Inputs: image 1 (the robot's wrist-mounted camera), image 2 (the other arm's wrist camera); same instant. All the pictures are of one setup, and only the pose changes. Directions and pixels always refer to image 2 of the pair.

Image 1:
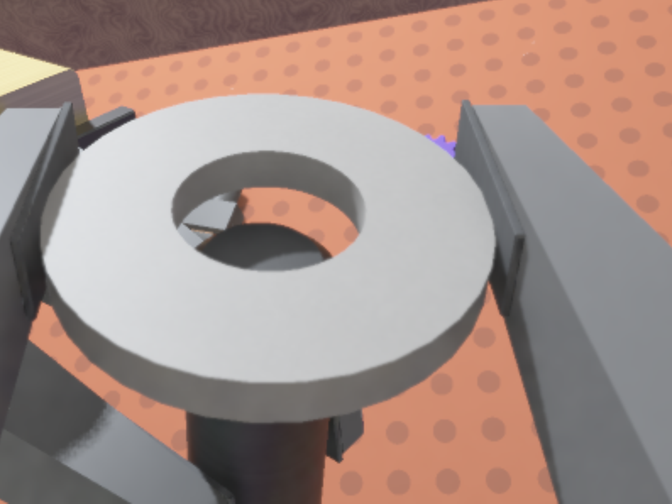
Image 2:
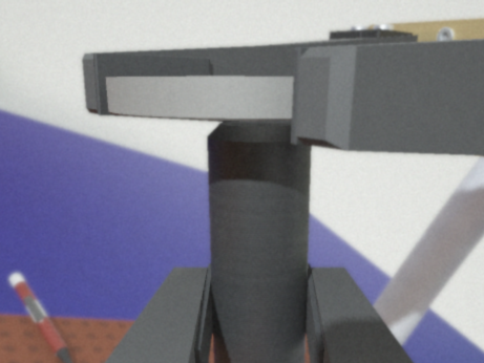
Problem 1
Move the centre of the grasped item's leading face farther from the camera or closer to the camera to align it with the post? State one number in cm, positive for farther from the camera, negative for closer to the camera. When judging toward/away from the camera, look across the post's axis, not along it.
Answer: -0.01

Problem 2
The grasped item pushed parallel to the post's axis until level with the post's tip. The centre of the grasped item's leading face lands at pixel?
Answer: [253, 123]

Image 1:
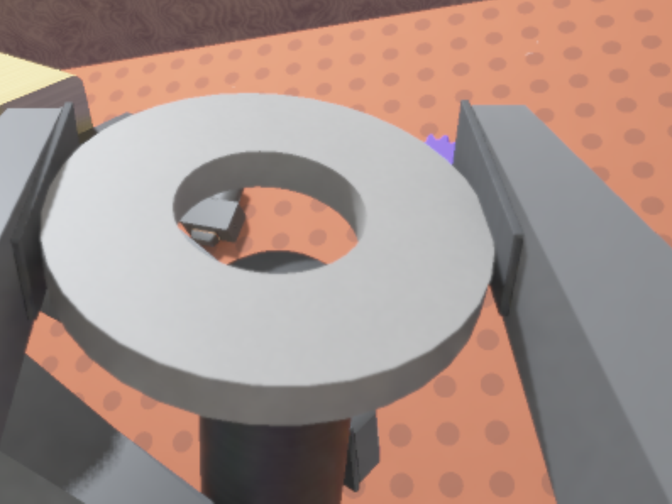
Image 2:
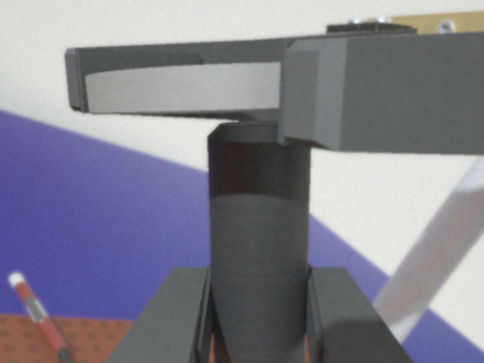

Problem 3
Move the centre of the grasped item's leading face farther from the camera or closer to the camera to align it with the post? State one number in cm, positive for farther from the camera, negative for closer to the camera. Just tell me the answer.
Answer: 0.40

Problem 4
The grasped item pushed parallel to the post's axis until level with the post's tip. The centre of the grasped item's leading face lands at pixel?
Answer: [244, 125]

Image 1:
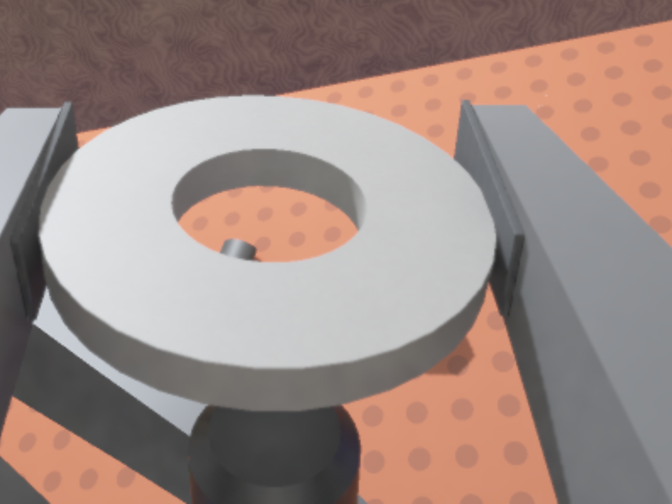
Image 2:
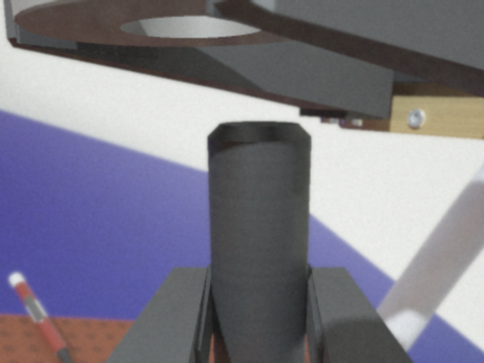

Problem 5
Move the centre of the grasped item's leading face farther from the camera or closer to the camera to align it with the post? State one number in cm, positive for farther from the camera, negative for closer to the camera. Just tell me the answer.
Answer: 0.84

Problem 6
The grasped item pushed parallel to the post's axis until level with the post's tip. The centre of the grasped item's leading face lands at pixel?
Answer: [198, 127]

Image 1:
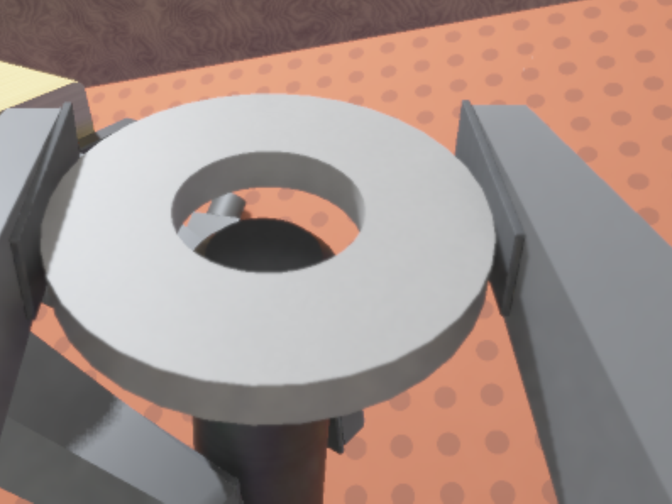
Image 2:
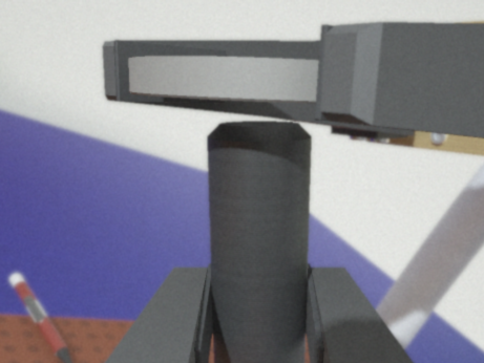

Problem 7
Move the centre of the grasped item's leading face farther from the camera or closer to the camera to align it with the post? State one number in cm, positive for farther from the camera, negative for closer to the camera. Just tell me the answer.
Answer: -0.24

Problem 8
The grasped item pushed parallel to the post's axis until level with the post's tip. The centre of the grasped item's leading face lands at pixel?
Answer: [270, 122]

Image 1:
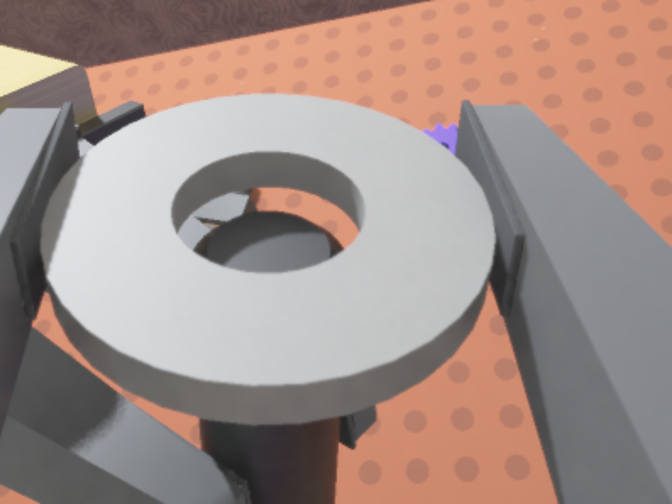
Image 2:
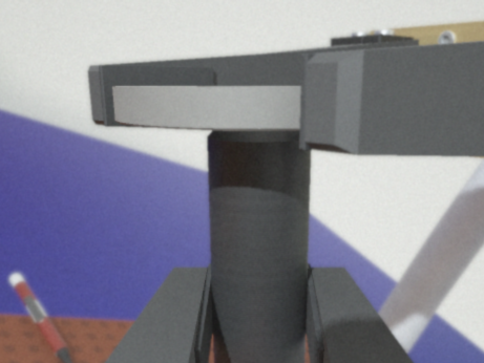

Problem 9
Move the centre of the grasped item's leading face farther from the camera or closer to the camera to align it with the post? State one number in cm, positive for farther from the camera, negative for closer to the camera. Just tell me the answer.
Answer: 0.00

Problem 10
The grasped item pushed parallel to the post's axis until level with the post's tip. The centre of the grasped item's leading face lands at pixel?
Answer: [259, 123]
